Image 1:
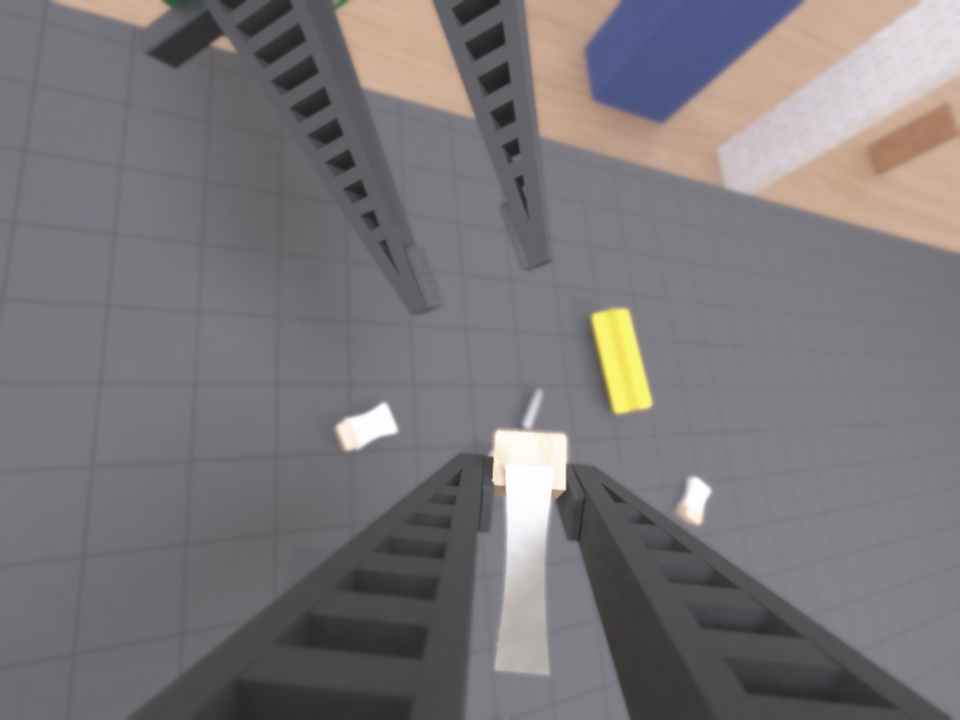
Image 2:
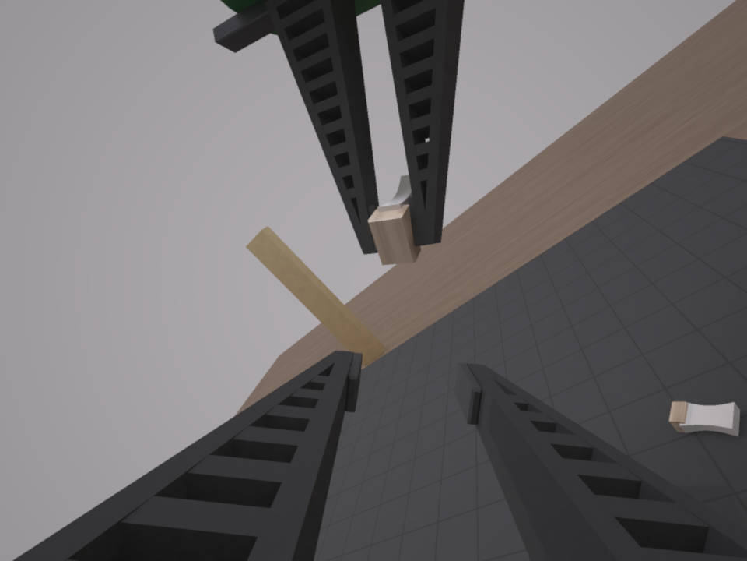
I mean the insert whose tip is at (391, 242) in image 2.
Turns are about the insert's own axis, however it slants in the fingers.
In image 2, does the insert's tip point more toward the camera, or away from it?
Toward
